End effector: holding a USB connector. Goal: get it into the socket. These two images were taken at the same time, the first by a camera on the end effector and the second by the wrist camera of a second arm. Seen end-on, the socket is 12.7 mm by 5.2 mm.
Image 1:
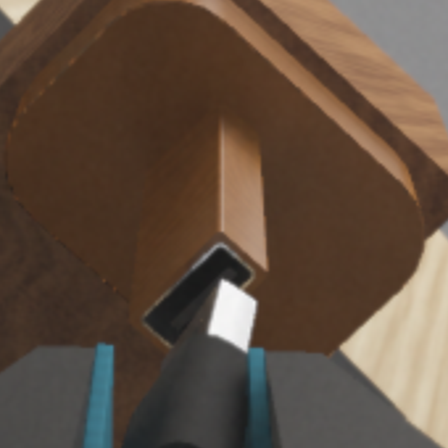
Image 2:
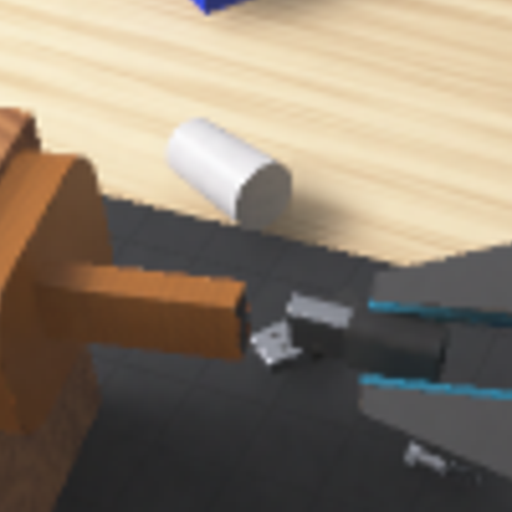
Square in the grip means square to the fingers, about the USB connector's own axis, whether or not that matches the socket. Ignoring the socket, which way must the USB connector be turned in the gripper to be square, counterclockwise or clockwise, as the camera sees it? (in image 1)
It must be turned counterclockwise in the gripper.
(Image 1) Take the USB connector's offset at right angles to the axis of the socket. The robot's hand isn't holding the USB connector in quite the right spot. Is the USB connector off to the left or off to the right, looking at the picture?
It's off to the right.
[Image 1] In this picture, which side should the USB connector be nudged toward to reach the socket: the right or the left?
It should be nudged toward the left.
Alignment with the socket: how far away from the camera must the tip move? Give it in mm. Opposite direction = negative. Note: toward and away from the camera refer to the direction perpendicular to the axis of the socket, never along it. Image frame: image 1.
1.1
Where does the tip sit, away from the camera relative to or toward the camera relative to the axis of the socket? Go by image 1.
toward
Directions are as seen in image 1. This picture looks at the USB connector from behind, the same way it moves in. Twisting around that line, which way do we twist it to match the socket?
Clockwise.
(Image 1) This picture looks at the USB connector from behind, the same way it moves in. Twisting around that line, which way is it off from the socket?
Counterclockwise.
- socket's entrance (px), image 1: (197, 297)
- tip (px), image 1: (209, 331)
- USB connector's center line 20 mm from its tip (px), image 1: (180, 445)
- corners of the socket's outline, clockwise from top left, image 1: (141, 319), (220, 244), (254, 274), (175, 349)
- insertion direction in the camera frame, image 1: [0.02, -0.23, 0.97]
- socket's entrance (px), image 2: (242, 322)
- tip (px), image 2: (290, 320)
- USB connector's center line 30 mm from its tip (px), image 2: (442, 357)
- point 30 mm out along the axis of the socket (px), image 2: (394, 339)
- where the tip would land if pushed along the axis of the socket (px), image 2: (242, 314)
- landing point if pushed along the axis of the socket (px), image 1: (210, 287)
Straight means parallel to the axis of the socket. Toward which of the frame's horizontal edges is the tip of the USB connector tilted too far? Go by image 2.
Toward the top edge
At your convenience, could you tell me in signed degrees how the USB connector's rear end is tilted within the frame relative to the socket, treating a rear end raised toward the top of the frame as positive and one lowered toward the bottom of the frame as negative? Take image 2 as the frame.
-7°
